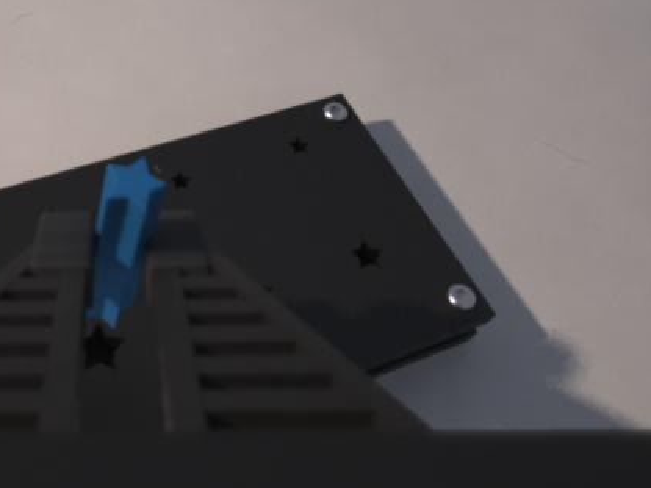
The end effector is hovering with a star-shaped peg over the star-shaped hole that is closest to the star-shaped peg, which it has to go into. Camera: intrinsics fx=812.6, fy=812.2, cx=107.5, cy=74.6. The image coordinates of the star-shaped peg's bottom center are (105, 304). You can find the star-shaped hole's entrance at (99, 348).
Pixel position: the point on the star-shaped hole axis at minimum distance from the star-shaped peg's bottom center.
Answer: (105, 304)

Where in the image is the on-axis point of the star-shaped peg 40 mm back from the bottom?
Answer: (132, 192)

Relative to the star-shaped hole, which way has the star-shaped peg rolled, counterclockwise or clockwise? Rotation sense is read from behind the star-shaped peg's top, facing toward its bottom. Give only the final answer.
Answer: Clockwise

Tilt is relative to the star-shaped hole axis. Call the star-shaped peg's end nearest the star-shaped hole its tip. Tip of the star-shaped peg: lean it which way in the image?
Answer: Right

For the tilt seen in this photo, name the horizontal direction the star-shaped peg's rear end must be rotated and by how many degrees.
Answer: Left, 2.2°

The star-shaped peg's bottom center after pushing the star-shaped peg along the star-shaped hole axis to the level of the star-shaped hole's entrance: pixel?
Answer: (99, 348)
